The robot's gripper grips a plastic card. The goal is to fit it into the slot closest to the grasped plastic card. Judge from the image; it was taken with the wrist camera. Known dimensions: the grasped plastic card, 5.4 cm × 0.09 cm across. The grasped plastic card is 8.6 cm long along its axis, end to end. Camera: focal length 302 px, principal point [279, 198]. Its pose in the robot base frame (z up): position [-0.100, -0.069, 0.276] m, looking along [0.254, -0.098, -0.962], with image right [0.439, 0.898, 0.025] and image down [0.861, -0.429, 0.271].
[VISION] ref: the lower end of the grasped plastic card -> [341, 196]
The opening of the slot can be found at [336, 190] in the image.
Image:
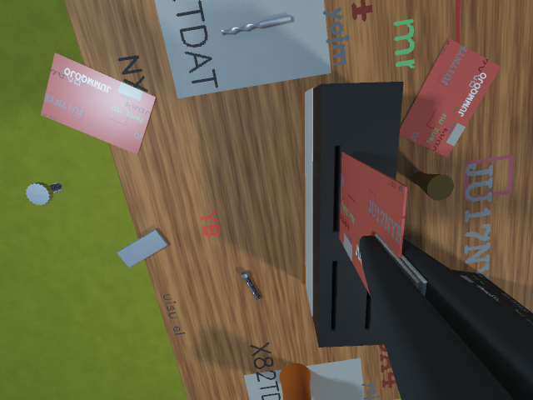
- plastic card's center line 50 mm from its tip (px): [366, 227]
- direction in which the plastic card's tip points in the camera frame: [-0.02, -0.27, 0.96]
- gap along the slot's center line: 12.4 mm
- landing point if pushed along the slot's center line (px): [336, 191]
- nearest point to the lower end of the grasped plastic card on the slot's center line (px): [341, 195]
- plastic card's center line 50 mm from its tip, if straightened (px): [366, 227]
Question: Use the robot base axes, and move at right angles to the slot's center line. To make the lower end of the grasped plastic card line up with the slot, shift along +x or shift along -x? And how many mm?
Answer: -x, 0.7 mm
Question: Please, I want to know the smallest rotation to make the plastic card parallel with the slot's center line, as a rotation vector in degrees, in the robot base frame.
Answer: [0, 0, 0]
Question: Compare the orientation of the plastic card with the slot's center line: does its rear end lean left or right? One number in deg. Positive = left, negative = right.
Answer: 0.1
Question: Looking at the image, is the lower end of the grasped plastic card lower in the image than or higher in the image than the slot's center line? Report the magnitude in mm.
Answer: lower, 0.8 mm
